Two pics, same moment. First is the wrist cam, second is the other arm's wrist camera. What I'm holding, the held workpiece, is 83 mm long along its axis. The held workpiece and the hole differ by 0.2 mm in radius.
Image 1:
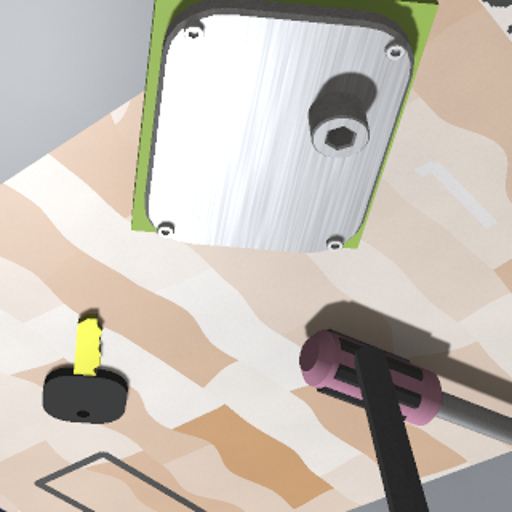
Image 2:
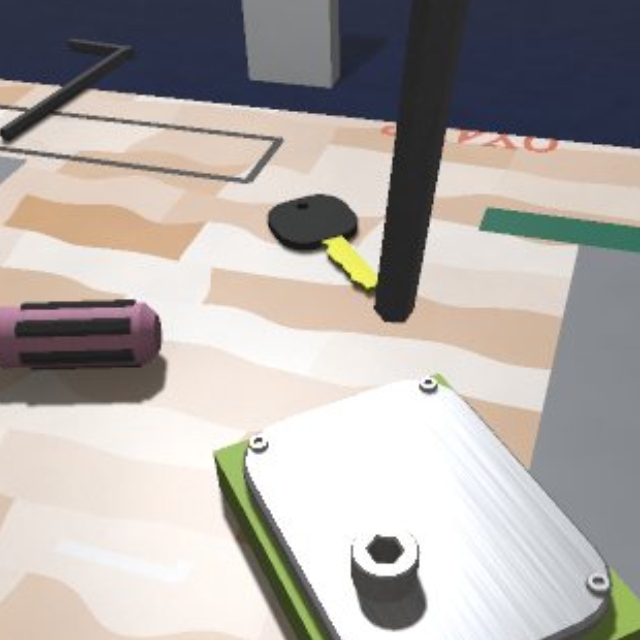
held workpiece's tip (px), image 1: (368, 355)
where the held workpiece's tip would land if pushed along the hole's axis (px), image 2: (386, 540)
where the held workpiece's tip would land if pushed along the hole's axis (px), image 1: (333, 143)
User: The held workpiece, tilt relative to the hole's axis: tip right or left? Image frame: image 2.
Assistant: left
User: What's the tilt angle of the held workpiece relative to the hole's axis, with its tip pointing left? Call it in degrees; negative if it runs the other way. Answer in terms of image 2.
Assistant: 5
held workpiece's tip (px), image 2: (393, 311)
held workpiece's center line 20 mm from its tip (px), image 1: (396, 462)
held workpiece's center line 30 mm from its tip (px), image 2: (424, 109)
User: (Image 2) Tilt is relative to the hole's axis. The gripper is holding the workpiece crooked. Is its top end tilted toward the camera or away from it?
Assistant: toward
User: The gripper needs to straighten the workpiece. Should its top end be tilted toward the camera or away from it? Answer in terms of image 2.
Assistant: away
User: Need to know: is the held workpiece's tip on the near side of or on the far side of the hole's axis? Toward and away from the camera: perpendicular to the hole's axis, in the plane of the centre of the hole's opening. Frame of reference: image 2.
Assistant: far side
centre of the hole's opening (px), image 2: (385, 549)
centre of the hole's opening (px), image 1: (340, 138)
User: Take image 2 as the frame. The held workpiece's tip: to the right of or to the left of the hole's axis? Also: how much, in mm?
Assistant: right, 0.2 mm
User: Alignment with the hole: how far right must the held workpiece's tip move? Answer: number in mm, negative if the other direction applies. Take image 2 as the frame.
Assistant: -0.2
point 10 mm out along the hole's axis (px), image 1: (347, 174)
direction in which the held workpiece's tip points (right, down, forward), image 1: [-0.01, -0.45, 0.89]
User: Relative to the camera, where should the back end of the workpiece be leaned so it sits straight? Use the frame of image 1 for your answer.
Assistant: Away from the camera
